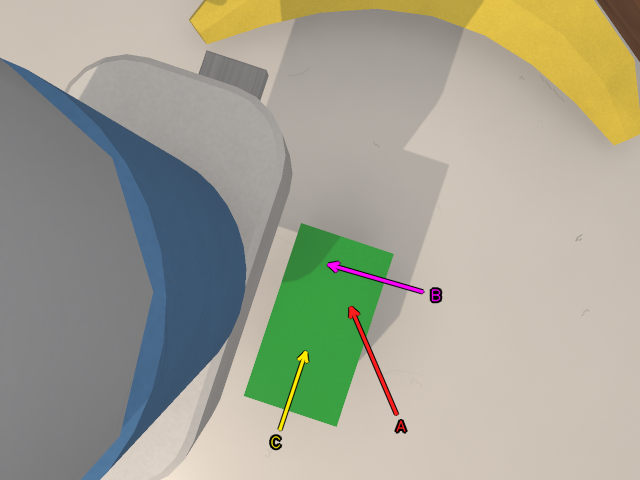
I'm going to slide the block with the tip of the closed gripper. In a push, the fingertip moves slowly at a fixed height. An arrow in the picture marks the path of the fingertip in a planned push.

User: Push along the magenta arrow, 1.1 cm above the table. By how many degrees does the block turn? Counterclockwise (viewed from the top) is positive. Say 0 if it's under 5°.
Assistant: 31
